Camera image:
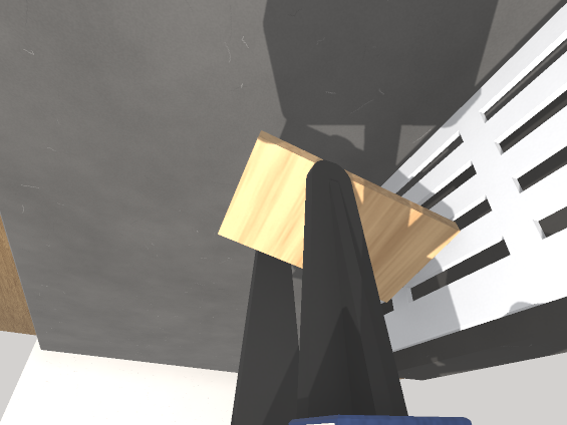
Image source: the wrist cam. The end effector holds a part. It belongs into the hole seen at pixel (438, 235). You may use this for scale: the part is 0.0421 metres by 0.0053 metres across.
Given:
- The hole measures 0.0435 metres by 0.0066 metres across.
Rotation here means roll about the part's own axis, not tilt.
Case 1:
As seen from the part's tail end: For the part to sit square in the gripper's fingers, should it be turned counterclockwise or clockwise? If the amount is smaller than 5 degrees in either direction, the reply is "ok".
Clockwise

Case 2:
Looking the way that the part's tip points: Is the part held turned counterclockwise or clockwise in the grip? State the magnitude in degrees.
16 degrees counterclockwise
